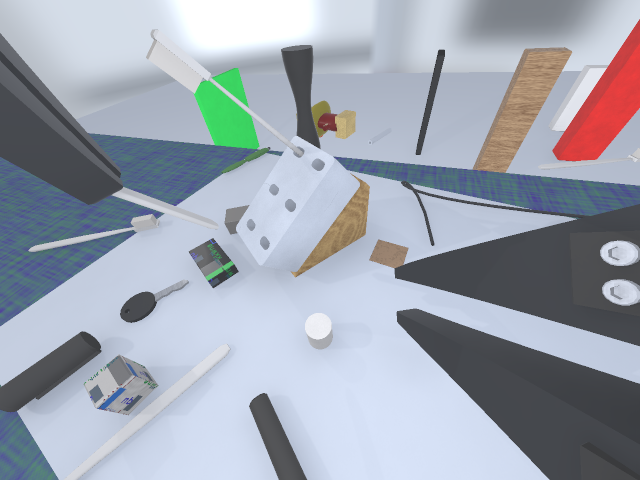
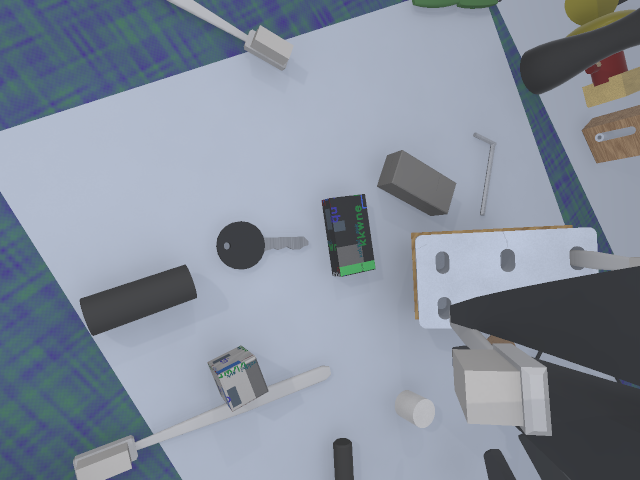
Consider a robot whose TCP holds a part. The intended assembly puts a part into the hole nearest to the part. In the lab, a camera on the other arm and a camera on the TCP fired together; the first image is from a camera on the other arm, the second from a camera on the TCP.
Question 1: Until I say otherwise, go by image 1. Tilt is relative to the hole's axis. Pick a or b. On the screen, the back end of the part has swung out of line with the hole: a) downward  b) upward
b

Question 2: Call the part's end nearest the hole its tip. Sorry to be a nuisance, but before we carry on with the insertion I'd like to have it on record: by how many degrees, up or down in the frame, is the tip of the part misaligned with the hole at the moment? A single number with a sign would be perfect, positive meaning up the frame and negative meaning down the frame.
-2.4°

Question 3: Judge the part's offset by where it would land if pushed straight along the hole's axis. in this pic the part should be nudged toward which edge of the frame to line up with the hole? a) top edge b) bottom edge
b

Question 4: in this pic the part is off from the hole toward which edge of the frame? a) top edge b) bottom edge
a

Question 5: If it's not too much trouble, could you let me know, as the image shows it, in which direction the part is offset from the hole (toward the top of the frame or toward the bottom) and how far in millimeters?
Toward the top of the frame, 1.4 mm

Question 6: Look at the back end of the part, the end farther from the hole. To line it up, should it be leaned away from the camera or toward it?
Toward it

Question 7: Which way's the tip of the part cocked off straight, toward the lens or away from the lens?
Toward

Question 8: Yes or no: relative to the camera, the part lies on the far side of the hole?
Yes

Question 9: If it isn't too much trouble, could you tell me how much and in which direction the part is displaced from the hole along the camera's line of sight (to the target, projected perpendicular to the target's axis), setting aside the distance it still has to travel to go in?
1.6 mm away from the camera
